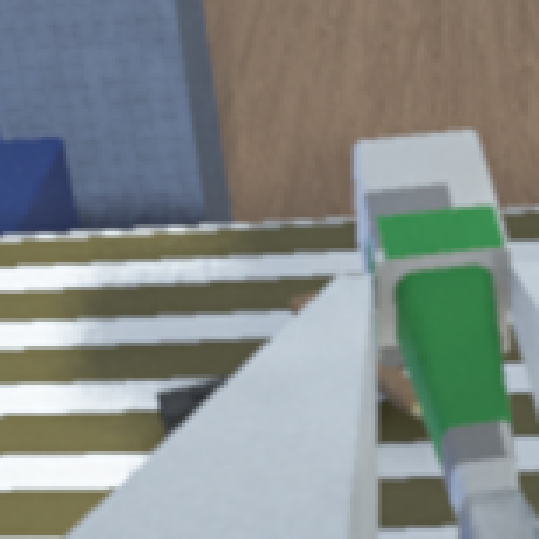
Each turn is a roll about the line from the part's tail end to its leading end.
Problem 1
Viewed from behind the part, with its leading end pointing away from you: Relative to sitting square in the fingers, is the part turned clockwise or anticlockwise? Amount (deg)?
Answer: clockwise, 2°
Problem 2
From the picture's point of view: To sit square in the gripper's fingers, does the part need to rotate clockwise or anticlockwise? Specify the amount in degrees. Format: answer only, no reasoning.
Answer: anticlockwise, 2°
